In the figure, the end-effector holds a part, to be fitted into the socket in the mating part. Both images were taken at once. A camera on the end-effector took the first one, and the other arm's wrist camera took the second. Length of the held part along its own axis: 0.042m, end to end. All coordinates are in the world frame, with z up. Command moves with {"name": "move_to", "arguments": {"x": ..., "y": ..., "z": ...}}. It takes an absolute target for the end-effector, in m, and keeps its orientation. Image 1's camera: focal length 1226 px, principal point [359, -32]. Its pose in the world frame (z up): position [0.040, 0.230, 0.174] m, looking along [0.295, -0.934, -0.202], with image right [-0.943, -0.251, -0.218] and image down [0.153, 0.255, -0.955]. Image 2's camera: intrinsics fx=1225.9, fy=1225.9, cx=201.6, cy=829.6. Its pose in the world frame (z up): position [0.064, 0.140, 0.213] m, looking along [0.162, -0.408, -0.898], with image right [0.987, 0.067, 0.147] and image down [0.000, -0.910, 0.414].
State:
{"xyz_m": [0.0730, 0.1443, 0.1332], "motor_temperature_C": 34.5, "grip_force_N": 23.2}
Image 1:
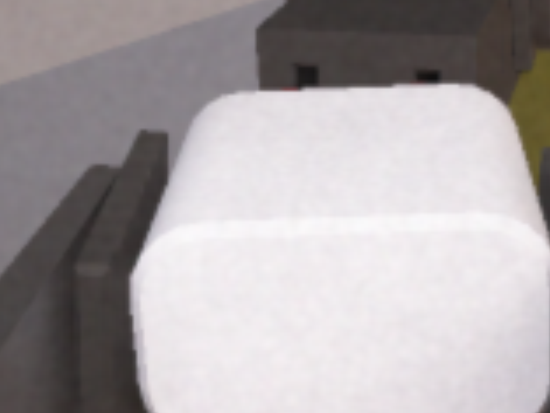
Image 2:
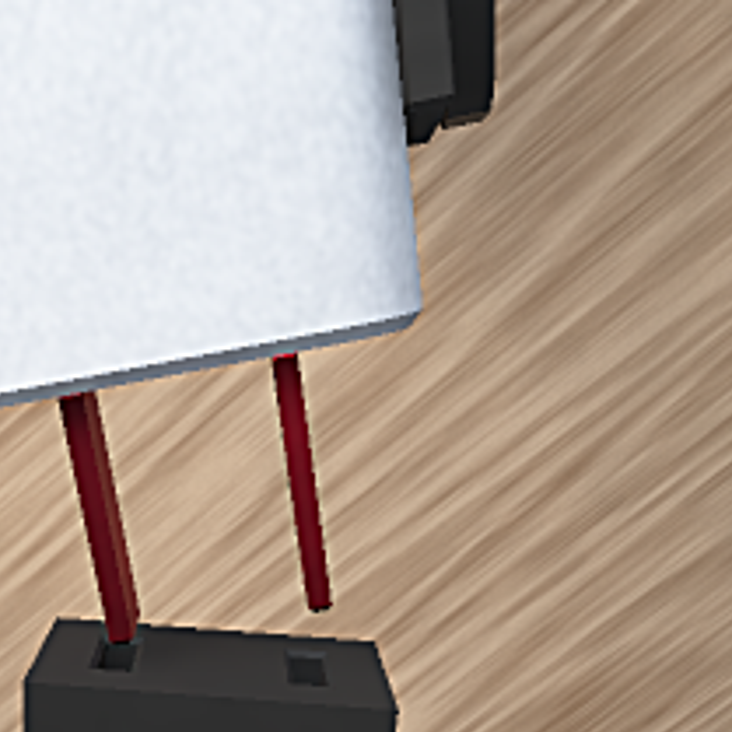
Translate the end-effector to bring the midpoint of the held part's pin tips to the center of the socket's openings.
{"name": "move_to", "arguments": {"x": 0.0727, "y": 0.1414, "z": 0.1332}}
